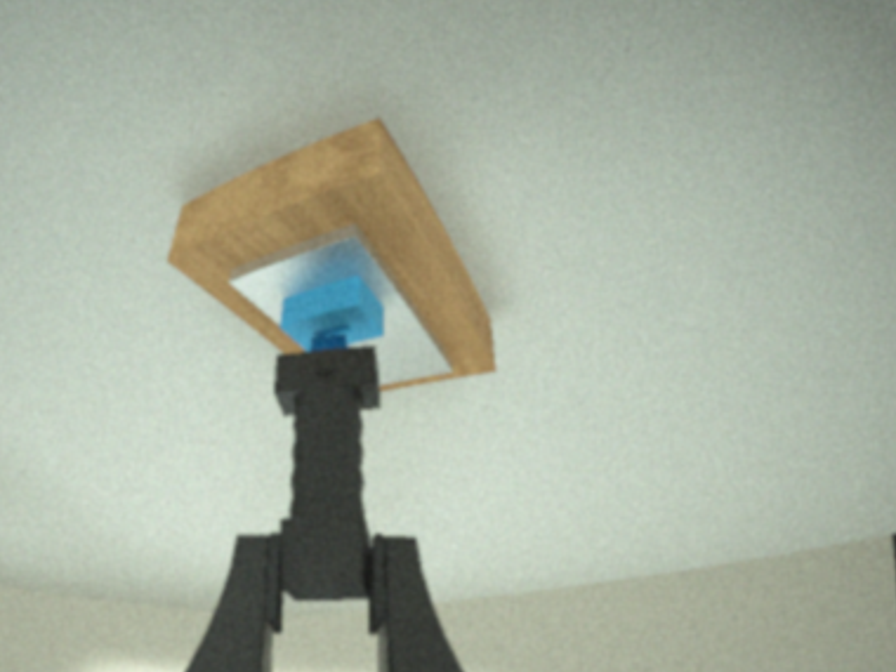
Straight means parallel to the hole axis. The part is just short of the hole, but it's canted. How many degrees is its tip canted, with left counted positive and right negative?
+2°
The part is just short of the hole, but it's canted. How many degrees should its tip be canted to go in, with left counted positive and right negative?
-2°
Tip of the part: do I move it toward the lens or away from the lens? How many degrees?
Toward the lens, 8°
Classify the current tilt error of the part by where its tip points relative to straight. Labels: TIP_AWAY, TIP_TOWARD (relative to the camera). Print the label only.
TIP_AWAY
